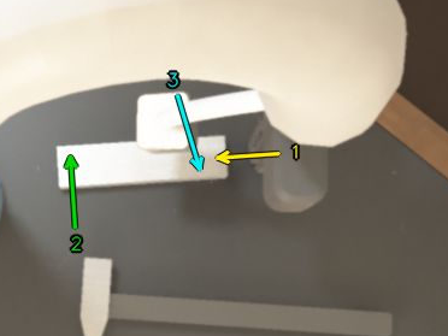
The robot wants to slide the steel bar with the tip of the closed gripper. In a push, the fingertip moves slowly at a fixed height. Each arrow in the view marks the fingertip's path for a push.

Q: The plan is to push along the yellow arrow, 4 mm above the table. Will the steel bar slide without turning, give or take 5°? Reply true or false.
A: true
